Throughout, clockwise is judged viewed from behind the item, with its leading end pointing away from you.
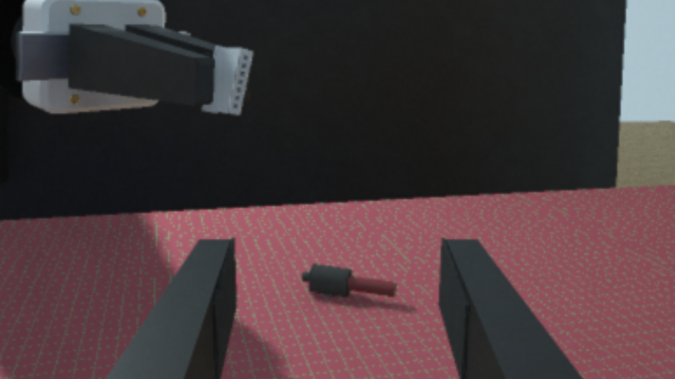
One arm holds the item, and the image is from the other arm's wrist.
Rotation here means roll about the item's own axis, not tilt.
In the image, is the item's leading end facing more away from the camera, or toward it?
Toward

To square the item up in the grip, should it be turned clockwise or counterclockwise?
Clockwise
